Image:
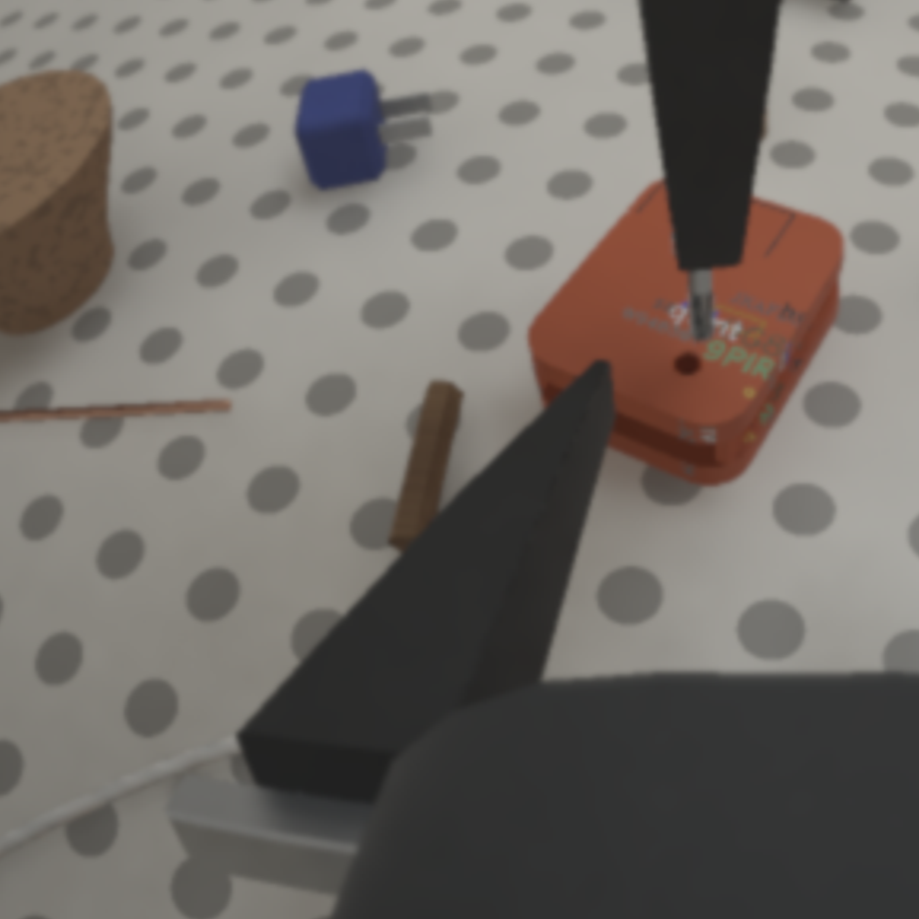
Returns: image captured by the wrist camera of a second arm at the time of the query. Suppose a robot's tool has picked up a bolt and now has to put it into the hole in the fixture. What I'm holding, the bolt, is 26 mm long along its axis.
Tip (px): (702, 333)
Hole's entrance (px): (687, 362)
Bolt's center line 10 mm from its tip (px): (700, 296)
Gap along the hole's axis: 0.85 cm
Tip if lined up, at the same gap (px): (685, 335)
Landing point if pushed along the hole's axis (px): (703, 361)
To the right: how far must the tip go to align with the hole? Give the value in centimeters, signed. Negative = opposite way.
-0.34
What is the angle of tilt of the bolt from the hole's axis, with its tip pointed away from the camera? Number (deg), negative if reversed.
-3
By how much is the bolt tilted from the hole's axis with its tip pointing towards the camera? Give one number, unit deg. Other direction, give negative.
3
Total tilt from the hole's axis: 3°
